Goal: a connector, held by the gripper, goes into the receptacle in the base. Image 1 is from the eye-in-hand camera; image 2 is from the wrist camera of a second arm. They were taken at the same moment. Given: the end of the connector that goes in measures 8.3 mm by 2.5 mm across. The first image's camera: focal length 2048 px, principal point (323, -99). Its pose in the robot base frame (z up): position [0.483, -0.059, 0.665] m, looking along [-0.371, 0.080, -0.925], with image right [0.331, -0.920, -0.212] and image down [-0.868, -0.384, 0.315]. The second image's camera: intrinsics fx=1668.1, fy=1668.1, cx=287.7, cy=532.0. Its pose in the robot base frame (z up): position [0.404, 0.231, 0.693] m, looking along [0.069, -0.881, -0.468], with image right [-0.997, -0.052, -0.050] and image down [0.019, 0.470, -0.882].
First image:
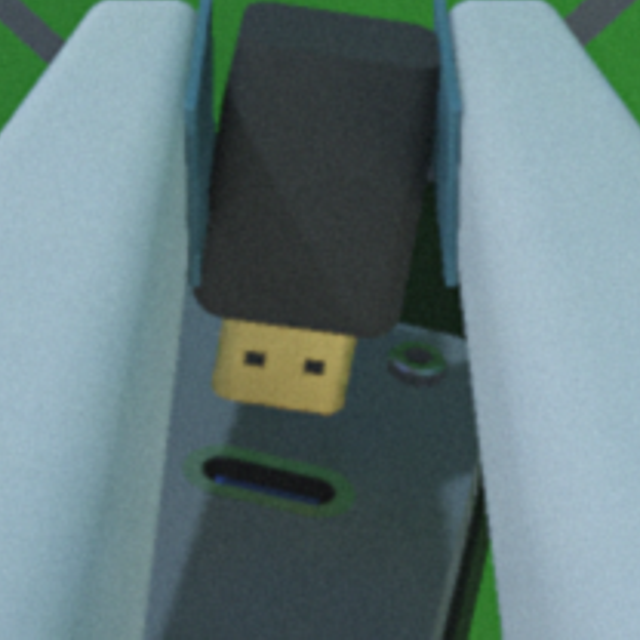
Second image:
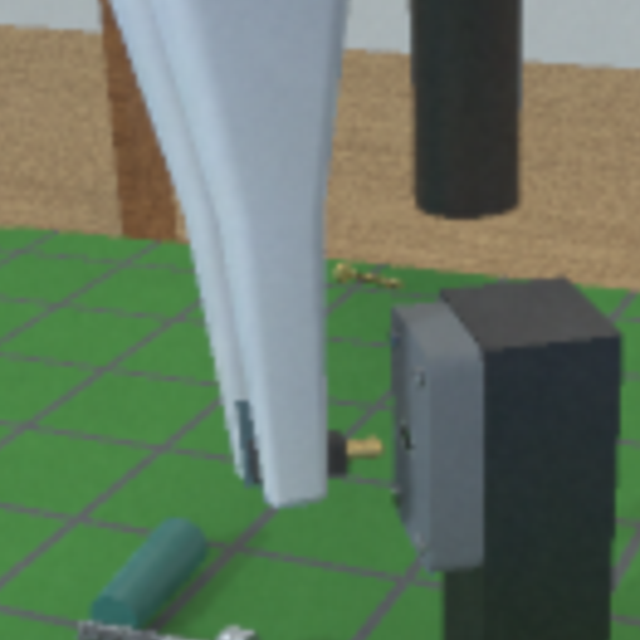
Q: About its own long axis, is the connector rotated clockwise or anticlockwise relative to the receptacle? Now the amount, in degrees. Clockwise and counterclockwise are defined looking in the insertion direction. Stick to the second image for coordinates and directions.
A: 12 degrees anticlockwise
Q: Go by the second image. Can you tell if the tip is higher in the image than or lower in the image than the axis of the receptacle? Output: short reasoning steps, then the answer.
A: Tip at (379, 447), receptacle at (406, 437)
Gap along the axis ≈ 5.3 mm
Pushed straight in, it lands at (407, 444)
Its miss has a component of 6.1 px toward the bottom of the picture
Scale that way ≈ 5.23 px/mm
Offset = 6.1 / 5.23 = 1.2 mm
Final answer: lower
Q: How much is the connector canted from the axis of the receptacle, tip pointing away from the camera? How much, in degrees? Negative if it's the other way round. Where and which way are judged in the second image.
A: -2
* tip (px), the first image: (276, 397)
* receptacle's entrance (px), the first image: (268, 480)
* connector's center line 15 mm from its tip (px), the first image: (315, 184)
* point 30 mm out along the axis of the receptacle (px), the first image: (326, 45)
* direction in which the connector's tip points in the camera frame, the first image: [-0.16, 0.93, 0.33]
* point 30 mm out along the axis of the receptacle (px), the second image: (251, 456)
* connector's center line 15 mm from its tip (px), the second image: (302, 456)
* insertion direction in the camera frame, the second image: [0.98, -0.12, 0.13]
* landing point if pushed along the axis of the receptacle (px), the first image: (267, 469)
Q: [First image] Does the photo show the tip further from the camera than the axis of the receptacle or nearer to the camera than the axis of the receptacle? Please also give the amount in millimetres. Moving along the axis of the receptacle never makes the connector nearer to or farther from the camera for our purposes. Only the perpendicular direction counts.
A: 1.2 mm further
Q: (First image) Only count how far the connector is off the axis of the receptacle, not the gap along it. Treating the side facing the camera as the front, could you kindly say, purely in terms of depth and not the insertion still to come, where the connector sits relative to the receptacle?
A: Behind it
